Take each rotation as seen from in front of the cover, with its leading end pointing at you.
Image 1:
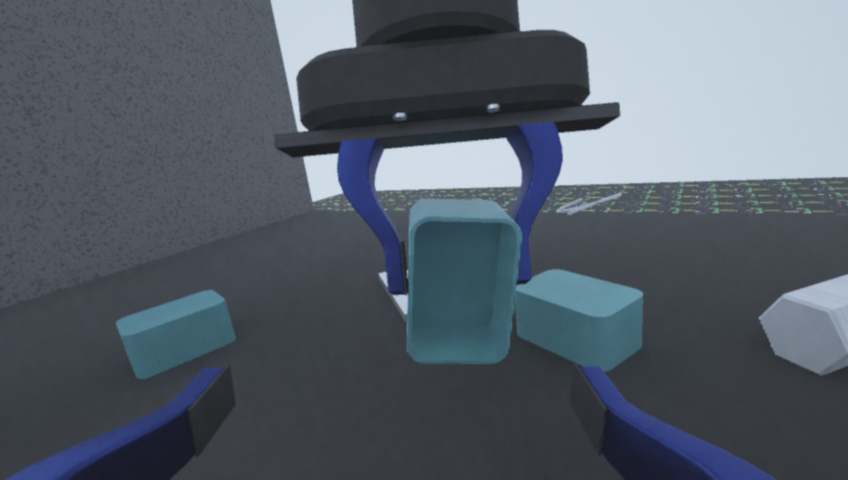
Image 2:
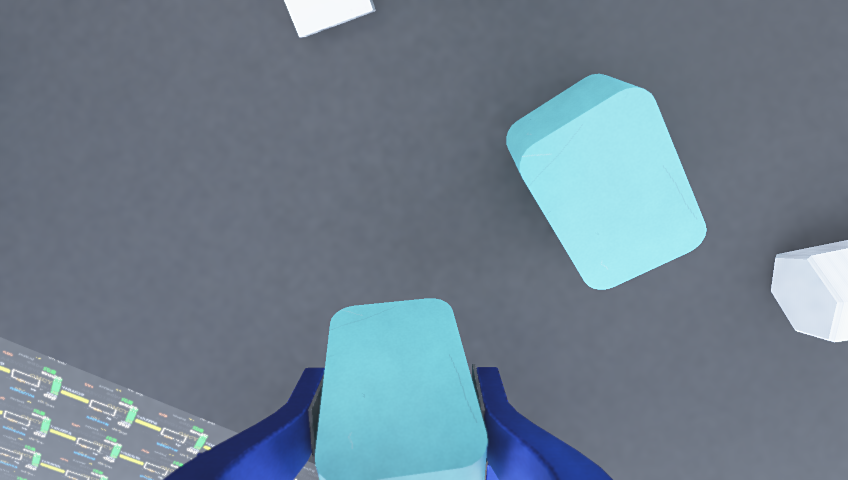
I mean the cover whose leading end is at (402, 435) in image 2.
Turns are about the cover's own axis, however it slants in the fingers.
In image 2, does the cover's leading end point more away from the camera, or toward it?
away
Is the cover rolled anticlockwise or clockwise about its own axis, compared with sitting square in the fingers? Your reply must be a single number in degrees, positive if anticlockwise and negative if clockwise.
-7.1
